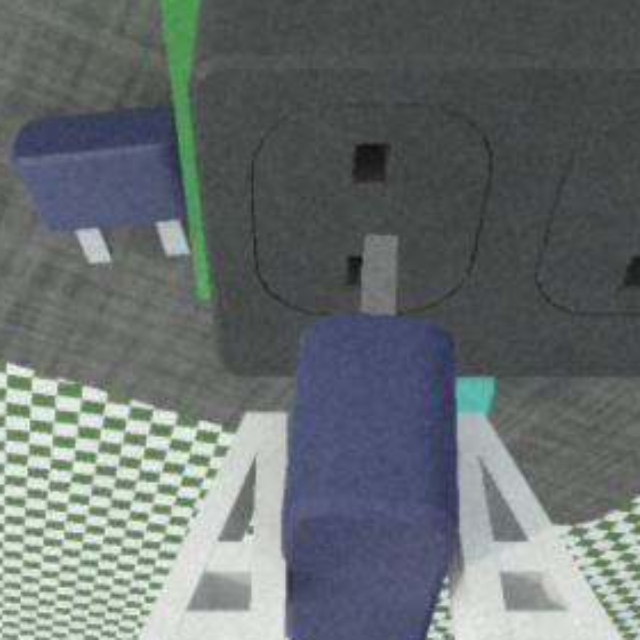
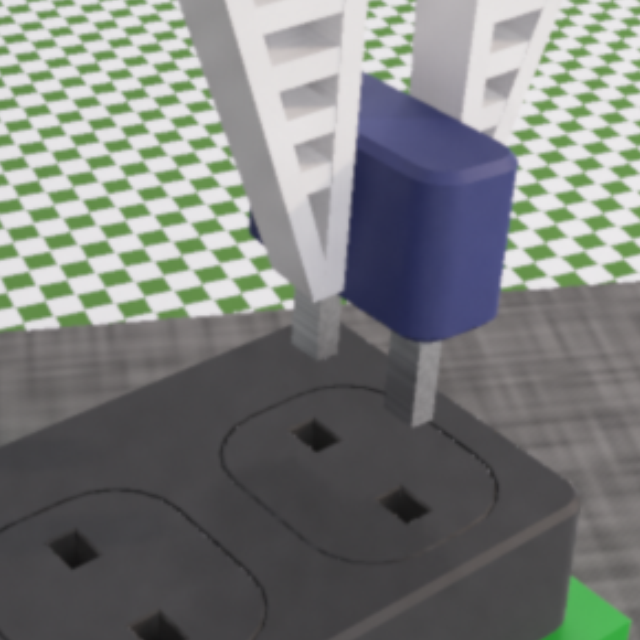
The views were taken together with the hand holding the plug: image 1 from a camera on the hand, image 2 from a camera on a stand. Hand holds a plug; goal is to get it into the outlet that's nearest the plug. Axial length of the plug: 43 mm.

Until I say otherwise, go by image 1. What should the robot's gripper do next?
Tilt the plug's tail end 5° to the right, pivoting on its tip. Then guide it straight in.
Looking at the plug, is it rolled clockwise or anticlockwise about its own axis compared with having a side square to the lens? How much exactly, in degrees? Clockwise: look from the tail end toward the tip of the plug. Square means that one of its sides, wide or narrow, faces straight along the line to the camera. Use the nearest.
2° clockwise
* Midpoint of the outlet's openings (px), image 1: (367, 222)
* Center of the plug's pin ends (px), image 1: (374, 305)
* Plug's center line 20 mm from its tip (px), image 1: (368, 426)
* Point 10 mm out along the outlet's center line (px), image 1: (371, 271)
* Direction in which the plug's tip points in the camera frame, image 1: [0.09, -0.79, 0.61]
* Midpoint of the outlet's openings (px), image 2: (357, 468)
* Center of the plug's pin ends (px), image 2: (359, 382)
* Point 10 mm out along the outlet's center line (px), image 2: (359, 417)
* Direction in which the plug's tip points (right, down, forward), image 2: [-0.09, 0.82, 0.57]
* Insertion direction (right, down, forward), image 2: [-0.04, 0.77, 0.63]
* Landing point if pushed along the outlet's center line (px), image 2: (357, 468)
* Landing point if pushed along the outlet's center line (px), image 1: (368, 222)
